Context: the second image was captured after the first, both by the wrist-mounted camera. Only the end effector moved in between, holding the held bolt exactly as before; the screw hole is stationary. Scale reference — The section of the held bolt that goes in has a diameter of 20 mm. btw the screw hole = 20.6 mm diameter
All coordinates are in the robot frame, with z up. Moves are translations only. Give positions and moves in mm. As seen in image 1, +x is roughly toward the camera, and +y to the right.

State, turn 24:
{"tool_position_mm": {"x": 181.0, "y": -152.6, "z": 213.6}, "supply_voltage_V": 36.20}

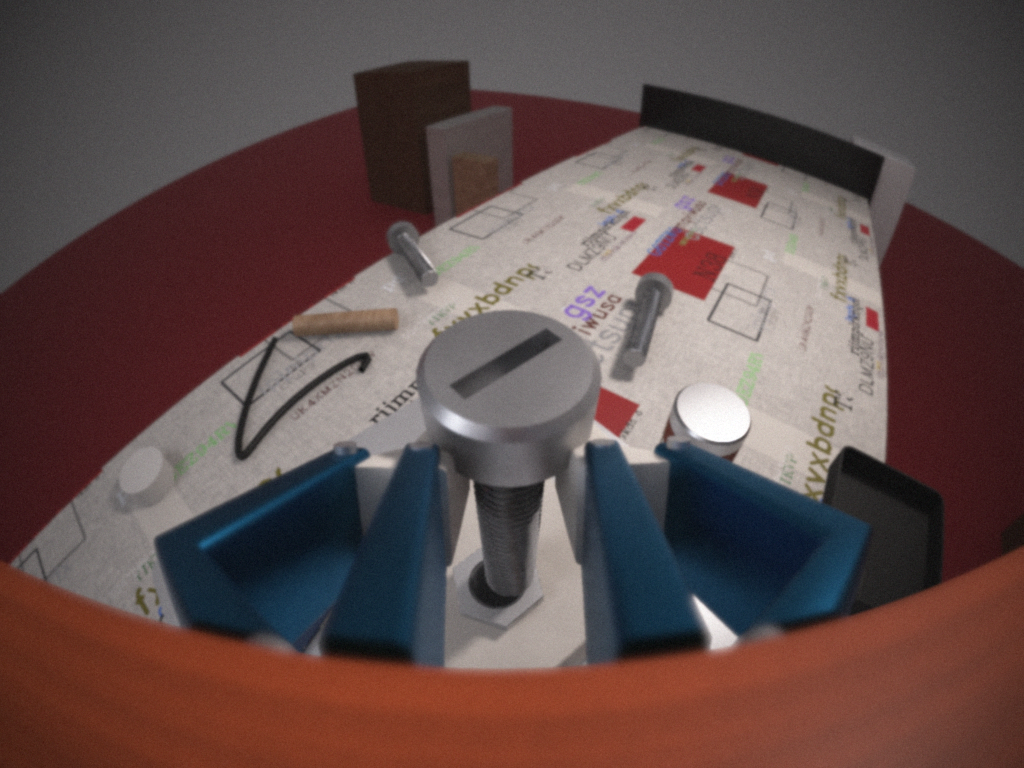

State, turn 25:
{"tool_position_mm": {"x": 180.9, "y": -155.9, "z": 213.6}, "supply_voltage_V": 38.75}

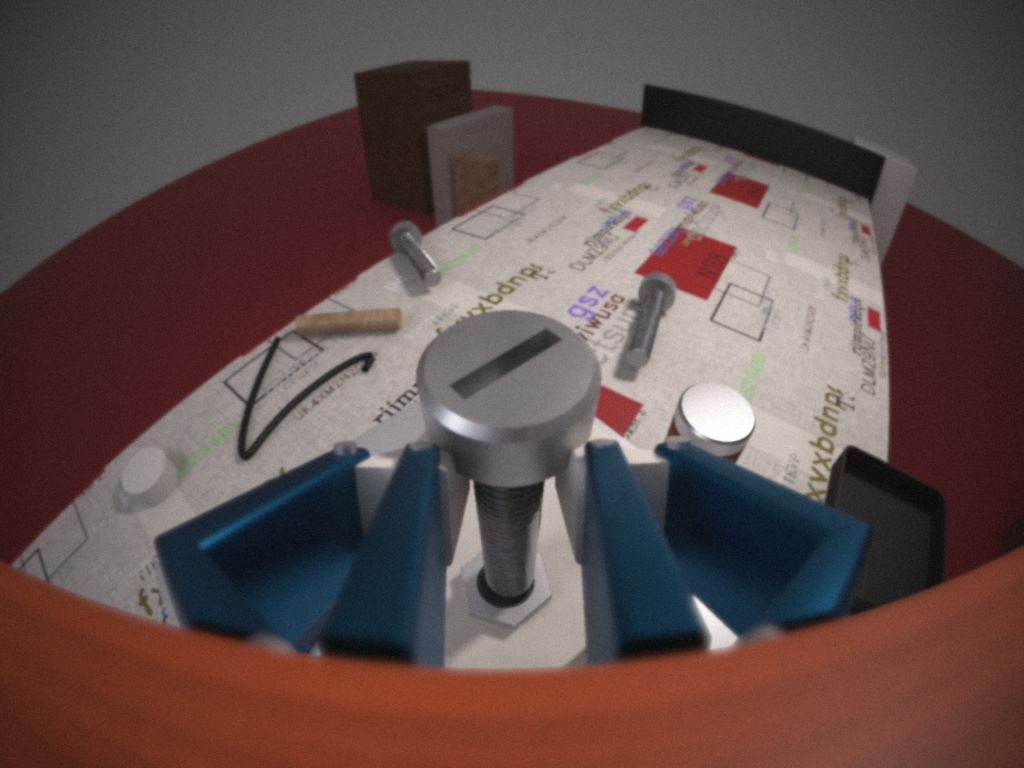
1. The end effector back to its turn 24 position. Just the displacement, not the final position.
{"x": 0.1, "y": 3.3, "z": 0.0}
